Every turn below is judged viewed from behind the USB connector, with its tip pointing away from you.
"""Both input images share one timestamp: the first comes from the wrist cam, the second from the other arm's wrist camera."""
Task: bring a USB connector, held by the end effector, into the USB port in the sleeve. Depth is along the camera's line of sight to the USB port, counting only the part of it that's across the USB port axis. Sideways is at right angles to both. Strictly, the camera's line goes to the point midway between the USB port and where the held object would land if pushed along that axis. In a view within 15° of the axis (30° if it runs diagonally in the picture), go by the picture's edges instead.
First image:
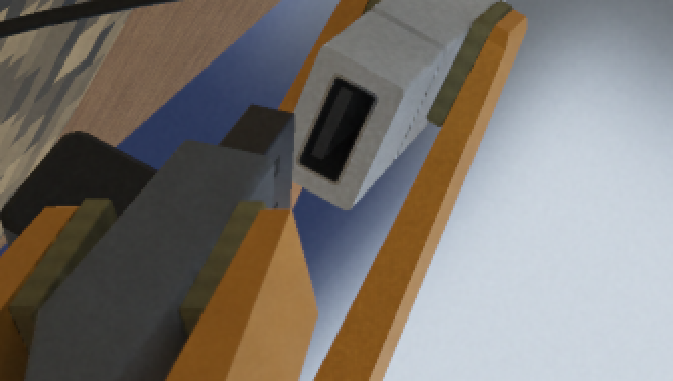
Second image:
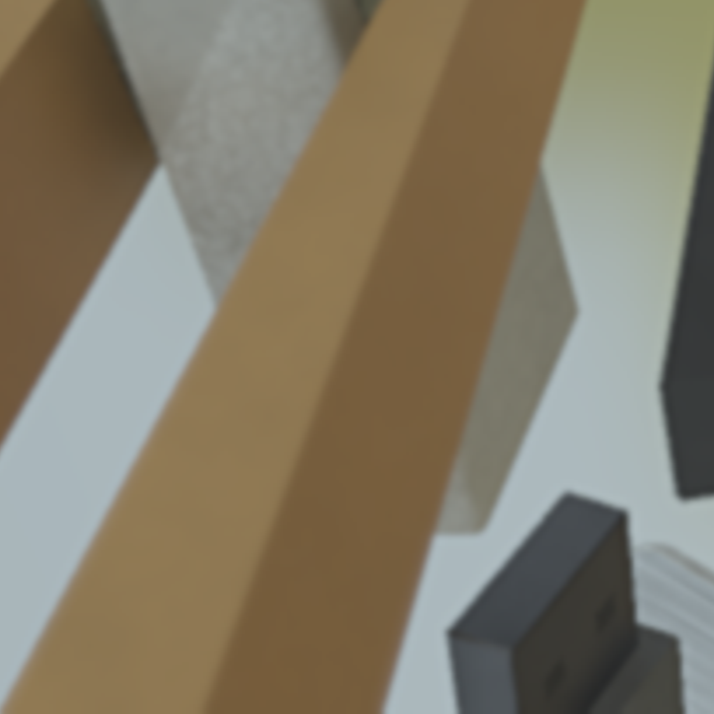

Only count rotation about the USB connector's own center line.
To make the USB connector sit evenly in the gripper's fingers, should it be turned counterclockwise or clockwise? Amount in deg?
Counterclockwise, 13°
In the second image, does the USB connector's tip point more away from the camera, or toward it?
Toward
